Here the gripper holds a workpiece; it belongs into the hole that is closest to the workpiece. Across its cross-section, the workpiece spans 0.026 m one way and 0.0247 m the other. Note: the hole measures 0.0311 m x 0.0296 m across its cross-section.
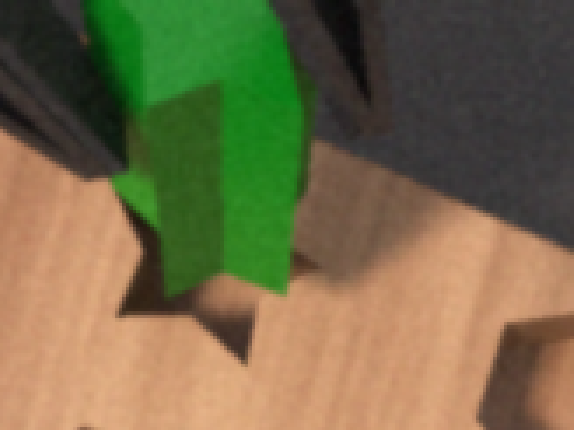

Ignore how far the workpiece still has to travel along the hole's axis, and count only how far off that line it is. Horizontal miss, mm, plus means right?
2 mm
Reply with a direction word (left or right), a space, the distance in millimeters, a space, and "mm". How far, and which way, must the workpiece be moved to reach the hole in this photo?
left 2 mm
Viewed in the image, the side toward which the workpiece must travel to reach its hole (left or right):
Left
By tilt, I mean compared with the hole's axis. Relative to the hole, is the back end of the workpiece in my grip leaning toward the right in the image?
Yes
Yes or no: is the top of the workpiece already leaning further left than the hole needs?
no
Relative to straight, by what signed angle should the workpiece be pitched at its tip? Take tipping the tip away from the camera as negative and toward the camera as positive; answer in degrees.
-9°
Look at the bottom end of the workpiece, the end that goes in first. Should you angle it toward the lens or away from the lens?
away
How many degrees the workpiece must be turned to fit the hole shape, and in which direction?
24° clockwise
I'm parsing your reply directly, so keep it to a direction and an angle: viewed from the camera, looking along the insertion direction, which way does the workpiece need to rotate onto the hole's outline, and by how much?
clockwise 24°
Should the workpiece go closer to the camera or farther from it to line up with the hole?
Closer
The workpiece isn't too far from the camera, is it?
Yes, it is.
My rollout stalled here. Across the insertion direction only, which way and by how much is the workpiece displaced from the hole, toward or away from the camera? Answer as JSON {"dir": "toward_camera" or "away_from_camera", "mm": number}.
{"dir": "away_from_camera", "mm": 1}
